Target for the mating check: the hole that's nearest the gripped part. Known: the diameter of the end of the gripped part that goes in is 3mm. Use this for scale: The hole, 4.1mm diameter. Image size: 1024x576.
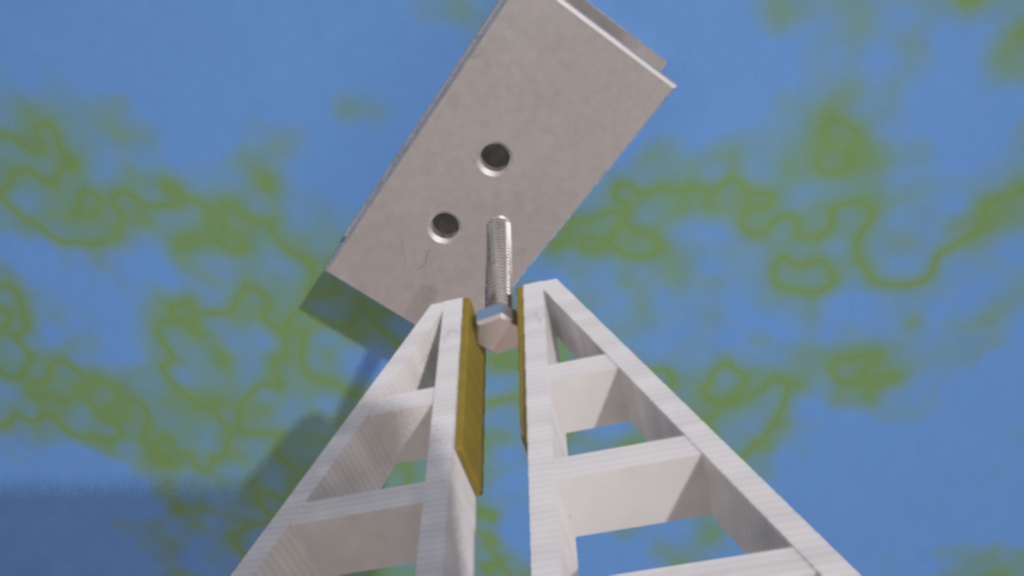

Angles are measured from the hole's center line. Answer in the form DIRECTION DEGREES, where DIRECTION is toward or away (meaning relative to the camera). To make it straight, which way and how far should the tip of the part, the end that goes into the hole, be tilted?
away 7
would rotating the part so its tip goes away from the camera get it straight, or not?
yes
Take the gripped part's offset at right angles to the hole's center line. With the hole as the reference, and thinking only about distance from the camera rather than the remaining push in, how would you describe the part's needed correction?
Closer to the camera
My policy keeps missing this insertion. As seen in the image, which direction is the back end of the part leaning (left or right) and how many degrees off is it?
Right, 6 degrees
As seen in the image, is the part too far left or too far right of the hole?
Too far right
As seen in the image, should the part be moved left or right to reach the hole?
Left
